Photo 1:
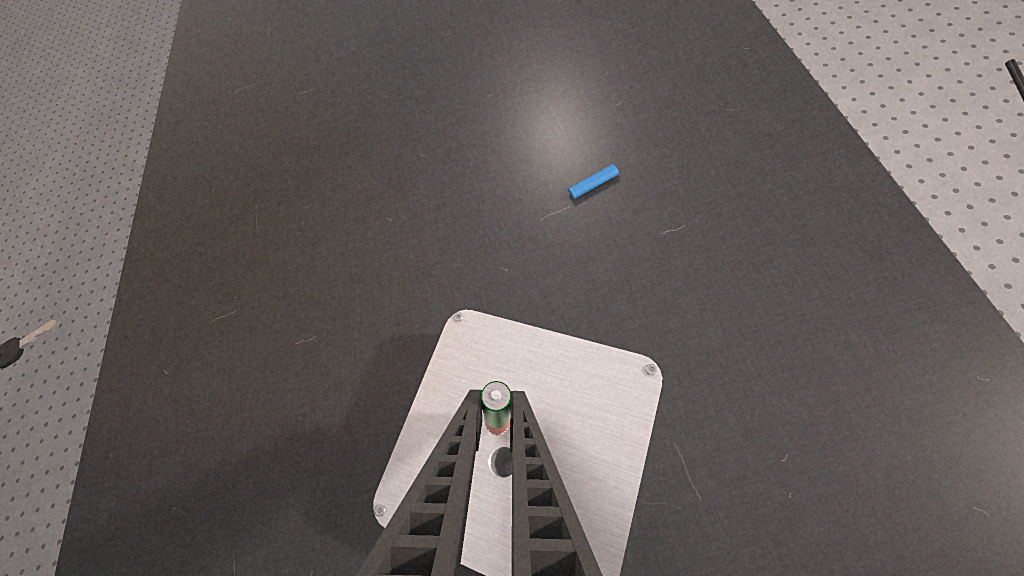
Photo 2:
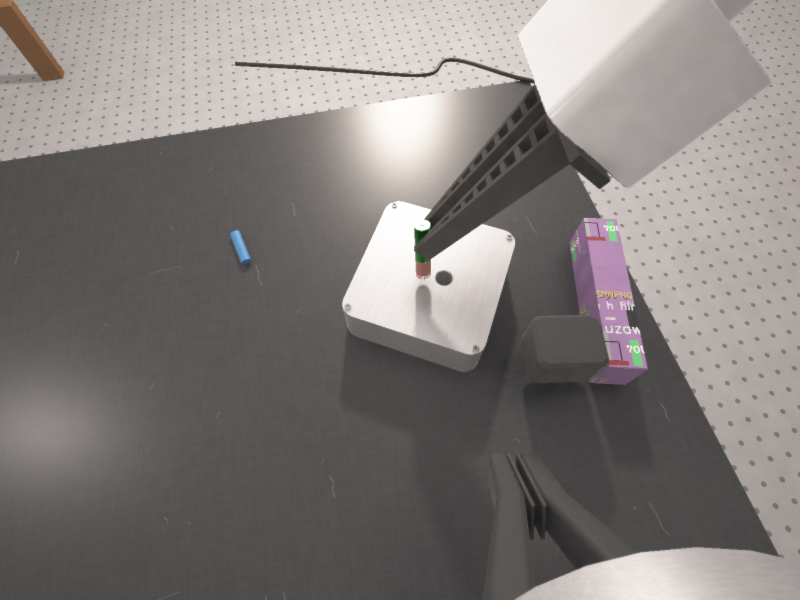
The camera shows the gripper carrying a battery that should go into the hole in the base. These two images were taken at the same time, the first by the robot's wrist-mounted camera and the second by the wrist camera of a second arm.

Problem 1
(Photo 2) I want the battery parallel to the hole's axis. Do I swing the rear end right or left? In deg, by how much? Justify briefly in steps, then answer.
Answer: Tip at (423,274)
30 mm back along its center line: (422,241)
If it were straight, that would be at (425,250)
The difference has a component of 4.1 px left
At about 1.56 px/mm, that's 4.1 / 1.56 = 2.6 mm
Its rear end leans asin(2.6 / 30) = 5° that way, so its tip points right
Answer: Right, 5°
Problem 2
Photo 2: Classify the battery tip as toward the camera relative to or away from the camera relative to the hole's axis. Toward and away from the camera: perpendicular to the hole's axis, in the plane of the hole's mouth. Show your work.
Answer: Photo 2: tip at (423,274), hole at (444,277)
Photo 1: tip at (497,422), hole at (503,461)
Let g be the gap along the axis, d the offset away from photo 2's camera, and s the offset to the right in photo 2
s ≈ -14.8 mm
In photo 2 it looks 0.2 mm out along the axis: 0.51 g + 0.86 d + 0.04 s = 0.2
In photo 1 it looks 6.9 mm out along the axis: 0.24 g - 0.96 d - 0.14 s = 6.9
Solving: g = 7.1 mm, d = -3.3 mm
Answer: Toward
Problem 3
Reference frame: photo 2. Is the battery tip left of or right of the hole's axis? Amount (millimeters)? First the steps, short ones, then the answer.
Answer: Tip at (423,274), hole at (444,277)
Gap along the axis ≈ 6.9 mm
Pushed straight in, it lands at (422,279)
Its miss has a component of 20.8 px left
Scale that way ≈ 1.41 px/mm
Offset = 20.8 / 1.41 = 14.8 mm
Answer: Left, 14.8 mm
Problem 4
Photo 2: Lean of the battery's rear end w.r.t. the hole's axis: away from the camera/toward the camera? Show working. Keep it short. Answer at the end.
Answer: If it were straight, the battery would be seen about 31° from end-on
It's seen about 45° from end-on
Its rear end leans 45 - 31 = 14° away from the camera, so its tip points toward the camera
Answer: Away
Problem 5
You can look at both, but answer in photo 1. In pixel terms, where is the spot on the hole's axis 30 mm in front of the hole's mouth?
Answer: (484,456)
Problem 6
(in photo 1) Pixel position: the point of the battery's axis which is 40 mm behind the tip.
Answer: (496,398)
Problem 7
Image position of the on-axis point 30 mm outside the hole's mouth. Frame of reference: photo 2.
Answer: (447,254)
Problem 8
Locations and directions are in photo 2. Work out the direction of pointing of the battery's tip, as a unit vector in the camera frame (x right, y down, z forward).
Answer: [0.07, 0.66, 0.75]
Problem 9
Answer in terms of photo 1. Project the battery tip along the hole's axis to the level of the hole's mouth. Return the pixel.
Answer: (501,425)
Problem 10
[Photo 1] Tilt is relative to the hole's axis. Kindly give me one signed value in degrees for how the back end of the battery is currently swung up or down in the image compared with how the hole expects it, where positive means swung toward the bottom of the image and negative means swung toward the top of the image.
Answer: -3°
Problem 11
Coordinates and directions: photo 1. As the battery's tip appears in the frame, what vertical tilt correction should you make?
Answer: Tip tilted up
